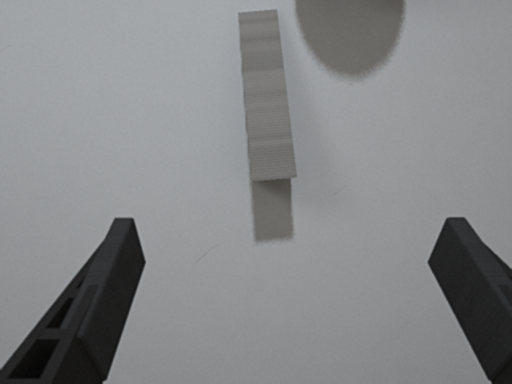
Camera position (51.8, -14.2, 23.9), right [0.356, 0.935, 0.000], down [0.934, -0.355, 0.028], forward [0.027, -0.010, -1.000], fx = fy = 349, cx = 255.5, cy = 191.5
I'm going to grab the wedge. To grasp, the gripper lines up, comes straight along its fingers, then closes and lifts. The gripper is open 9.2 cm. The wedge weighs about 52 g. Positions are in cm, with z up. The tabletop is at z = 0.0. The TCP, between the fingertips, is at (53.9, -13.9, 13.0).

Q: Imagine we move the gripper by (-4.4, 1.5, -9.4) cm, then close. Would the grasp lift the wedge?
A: No.

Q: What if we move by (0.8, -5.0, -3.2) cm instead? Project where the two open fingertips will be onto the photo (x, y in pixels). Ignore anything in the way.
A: (58, 290) and (285, 290)

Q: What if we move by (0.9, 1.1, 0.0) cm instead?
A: (185, 254) and (479, 254)

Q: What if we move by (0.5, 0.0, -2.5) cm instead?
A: (167, 241) and (406, 241)

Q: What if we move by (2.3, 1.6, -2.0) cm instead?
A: (220, 272) and (468, 272)
